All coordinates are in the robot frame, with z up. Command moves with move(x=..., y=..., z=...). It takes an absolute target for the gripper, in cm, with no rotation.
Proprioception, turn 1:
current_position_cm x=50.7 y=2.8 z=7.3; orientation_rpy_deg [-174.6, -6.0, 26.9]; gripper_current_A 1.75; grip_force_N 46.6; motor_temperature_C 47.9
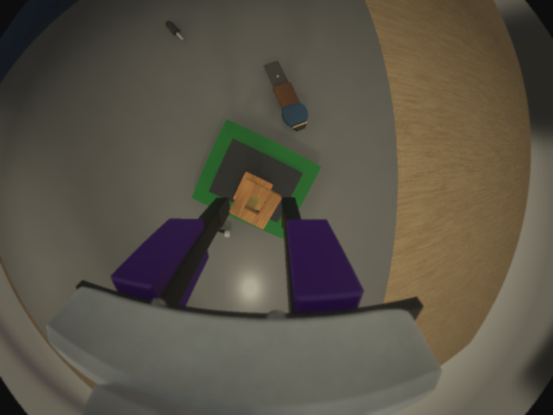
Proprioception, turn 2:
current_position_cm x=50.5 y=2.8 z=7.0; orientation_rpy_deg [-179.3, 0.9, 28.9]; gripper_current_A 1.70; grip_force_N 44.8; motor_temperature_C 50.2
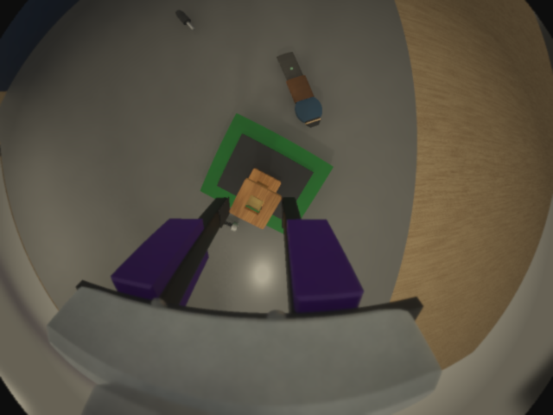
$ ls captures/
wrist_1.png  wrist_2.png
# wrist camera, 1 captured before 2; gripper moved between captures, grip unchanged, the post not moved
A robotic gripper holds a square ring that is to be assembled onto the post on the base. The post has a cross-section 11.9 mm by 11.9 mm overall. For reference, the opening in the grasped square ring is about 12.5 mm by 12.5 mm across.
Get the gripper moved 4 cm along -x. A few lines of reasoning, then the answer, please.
Now at x=50.5 y=2.8 z=7.0
Move by x=-4.0 y=0.0 z=0.0
x: 50.5 - 4.0 = 46.5
y: 2.8 + 0.0 = 2.8
z: 7.0 + 0.0 = 7.0
=> move(x=46.5, y=2.8, z=7.0)

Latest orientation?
[-179.3, 0.9, 28.9]
